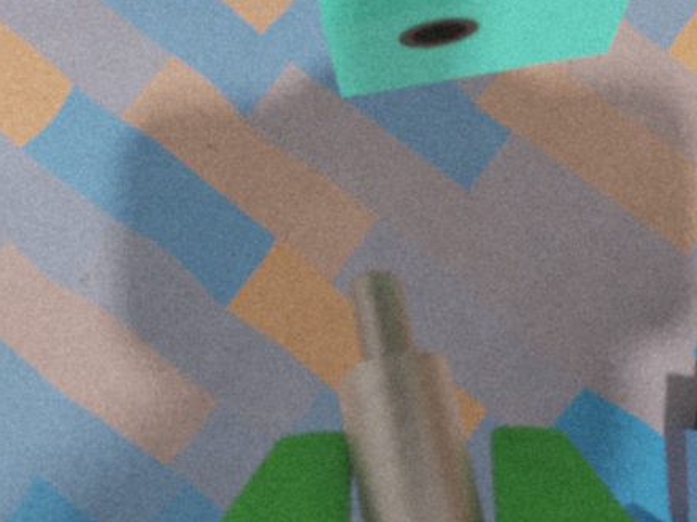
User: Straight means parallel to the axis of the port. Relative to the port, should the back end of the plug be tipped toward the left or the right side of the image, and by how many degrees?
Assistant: Toward the left side, 3 degrees

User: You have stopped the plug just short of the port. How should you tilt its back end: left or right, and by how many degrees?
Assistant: Left, 3°

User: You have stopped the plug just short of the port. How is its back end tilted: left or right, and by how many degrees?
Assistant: Right, 3°

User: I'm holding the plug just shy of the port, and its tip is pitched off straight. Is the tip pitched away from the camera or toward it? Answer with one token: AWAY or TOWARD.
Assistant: AWAY

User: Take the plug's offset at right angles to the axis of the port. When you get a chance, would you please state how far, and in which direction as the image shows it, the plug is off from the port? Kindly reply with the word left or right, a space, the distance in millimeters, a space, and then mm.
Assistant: left 11.0 mm

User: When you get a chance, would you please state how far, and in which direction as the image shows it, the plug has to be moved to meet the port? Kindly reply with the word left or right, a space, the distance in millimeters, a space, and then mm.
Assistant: right 11.0 mm
